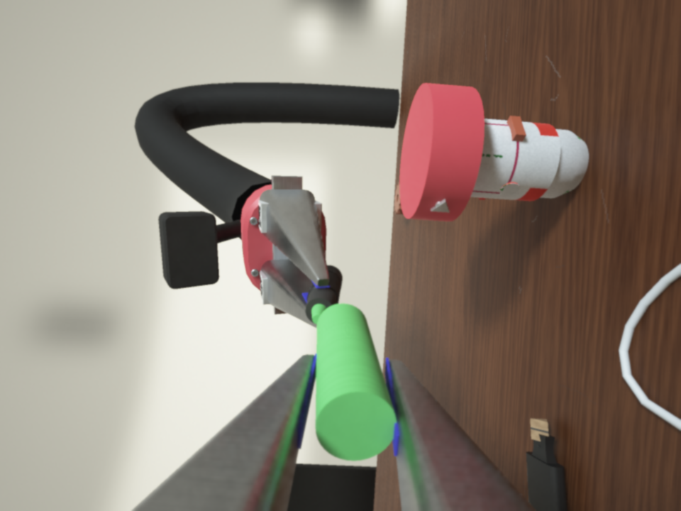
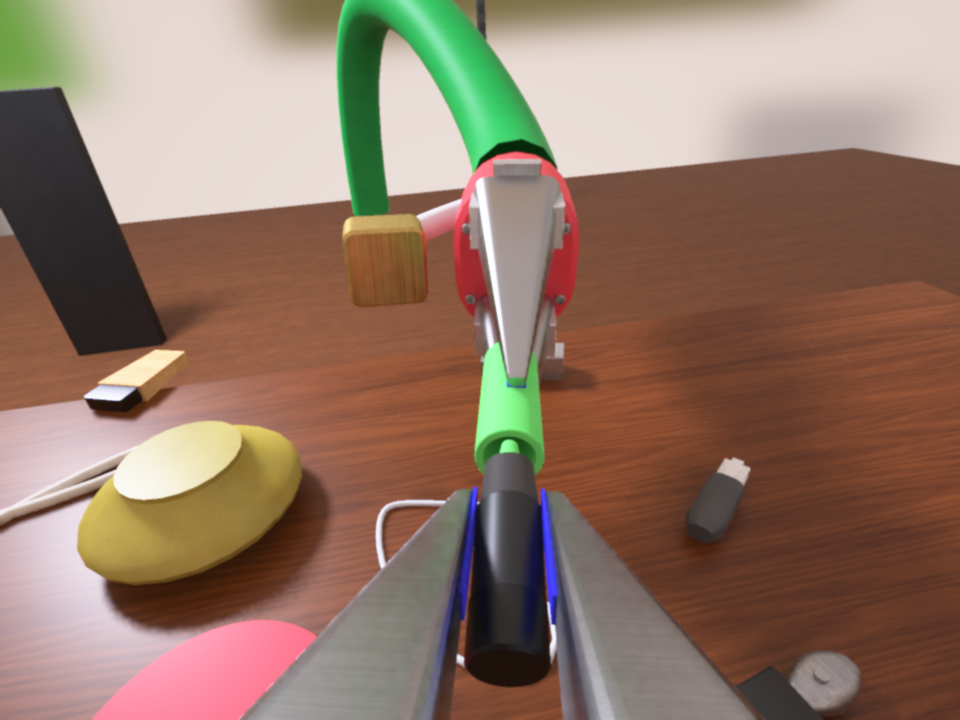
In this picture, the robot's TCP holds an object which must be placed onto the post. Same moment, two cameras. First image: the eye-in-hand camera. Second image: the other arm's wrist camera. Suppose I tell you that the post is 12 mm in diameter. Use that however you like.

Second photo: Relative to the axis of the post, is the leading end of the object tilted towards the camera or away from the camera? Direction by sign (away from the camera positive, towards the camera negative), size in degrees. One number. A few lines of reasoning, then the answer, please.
Leading end at [509, 458]
30 mm back along its center line: [510, 393]
If it were straight, that would be at [510, 384]
The difference has a component of 8.8 px away from the camera
At about 2.63 px/mm, that's 8.8 / 2.63 = 3.3 mm
Its tail end leans asin(3.3 / 30) = 6° that way, so its leading end points towards the camera
So: -6

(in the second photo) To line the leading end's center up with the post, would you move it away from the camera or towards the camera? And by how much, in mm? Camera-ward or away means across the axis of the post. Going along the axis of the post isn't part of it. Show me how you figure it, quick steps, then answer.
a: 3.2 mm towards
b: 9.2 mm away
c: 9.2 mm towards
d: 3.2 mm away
The second photo: leading end at [509, 458], post at [509, 445]
The first photo: leading end at [342, 326], post at [317, 319]
Let g be the gap along the axis, d the offset away from the second photo's camera, and s the offset to the right in the second photo
s ≈ -0.1 mm
In the second photo it looks -3.1 mm out along the axis: 0.7 g - 0.71 d = -3.1
In the first photo it looks 8.9 mm across the axis (right is positive): 0.97 d + 0.23 s = 8.9
Solving: g = 4.9 mm, d = 9.2 mm
So: c
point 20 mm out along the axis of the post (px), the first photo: [309, 347]
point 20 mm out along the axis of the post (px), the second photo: [510, 391]
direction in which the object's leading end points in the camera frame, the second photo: [-0.06, 0.48, -0.87]
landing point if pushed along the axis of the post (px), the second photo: [509, 472]
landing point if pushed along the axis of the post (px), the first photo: [342, 320]

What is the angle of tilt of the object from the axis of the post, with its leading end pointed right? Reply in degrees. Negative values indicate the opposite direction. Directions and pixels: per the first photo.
-6

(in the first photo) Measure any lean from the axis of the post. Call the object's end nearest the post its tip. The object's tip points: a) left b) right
a
